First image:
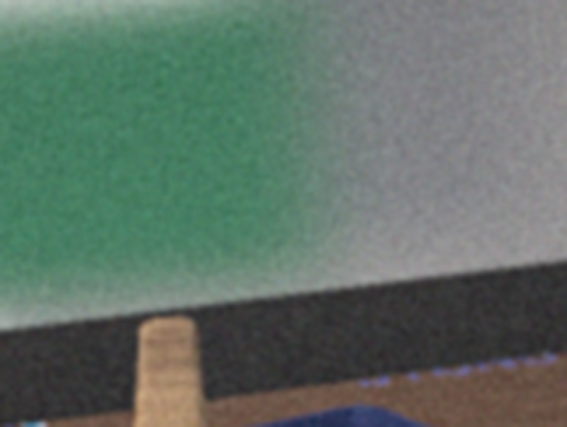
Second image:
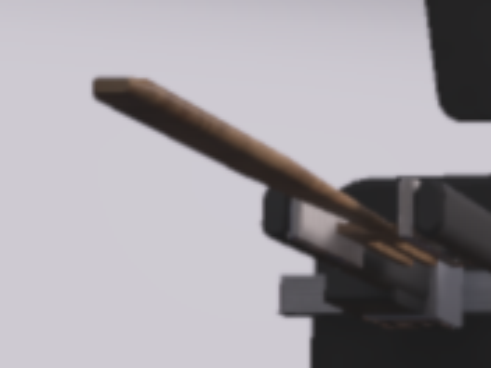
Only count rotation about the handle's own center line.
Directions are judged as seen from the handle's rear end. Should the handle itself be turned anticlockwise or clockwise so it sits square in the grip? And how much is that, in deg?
clockwise, 3°
